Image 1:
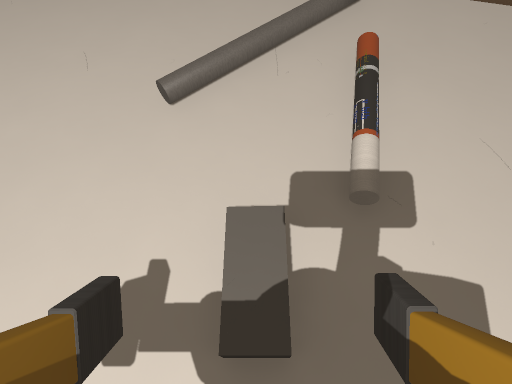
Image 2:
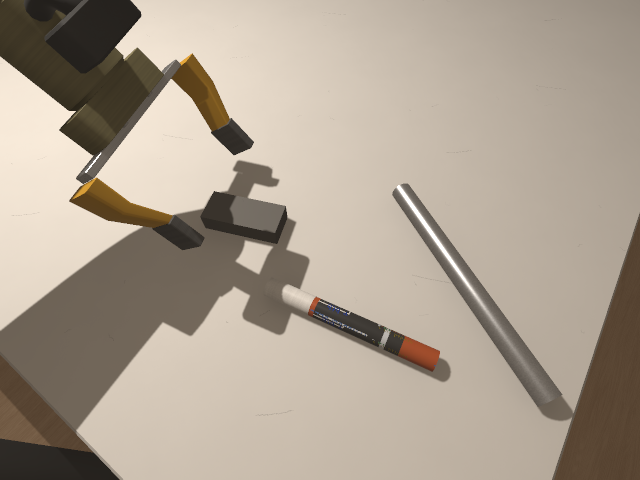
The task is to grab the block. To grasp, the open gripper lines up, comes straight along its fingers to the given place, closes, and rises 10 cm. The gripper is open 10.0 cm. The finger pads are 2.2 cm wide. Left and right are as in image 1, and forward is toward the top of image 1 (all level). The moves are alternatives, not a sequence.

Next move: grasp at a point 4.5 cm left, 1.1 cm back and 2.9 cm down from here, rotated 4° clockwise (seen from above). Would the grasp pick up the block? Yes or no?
No

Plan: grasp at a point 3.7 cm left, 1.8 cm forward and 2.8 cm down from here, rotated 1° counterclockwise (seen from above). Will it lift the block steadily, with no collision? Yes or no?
No

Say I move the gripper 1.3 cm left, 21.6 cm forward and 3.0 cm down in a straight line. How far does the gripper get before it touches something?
About 14.6 cm

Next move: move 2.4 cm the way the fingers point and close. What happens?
It's held firmly, and lifts cleanly.

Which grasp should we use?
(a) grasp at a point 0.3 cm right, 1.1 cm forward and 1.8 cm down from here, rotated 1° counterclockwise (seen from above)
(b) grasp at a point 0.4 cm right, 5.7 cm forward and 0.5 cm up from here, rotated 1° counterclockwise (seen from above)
(a)

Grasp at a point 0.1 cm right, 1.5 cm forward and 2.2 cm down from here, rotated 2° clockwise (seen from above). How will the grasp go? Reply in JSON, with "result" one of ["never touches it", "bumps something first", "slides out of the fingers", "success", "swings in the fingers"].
{"result": "success"}

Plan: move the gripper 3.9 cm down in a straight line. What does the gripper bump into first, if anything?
The table

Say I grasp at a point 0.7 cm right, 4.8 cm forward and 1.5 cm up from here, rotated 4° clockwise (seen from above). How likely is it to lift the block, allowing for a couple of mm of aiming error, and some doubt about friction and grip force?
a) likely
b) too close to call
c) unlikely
c

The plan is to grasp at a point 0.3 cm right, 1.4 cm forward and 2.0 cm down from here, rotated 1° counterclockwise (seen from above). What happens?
It's held firmly, and lifts cleanly.

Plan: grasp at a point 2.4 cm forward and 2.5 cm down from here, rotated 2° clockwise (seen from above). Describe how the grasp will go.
It's held firmly, and lifts cleanly.

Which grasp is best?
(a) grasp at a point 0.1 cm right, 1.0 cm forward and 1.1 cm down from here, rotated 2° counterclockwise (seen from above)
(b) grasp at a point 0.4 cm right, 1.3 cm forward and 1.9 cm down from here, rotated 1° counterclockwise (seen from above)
(b)

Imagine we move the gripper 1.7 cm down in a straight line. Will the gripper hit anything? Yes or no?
No
